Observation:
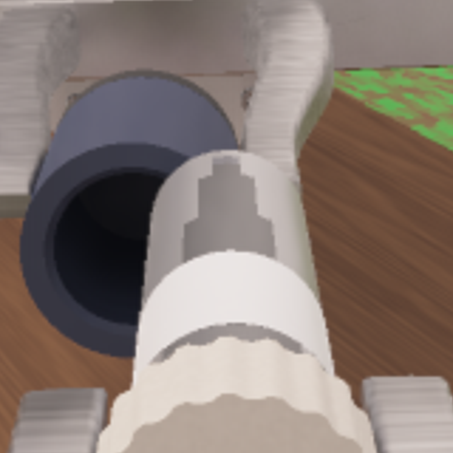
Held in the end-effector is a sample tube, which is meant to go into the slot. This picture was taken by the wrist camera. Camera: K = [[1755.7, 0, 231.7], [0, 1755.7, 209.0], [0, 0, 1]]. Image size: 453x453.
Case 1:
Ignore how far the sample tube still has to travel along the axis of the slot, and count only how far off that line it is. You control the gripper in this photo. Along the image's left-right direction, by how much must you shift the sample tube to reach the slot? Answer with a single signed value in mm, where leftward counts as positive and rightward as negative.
+11.0 mm
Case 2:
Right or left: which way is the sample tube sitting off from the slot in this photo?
right
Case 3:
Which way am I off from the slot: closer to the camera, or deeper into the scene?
Closer to the camera.
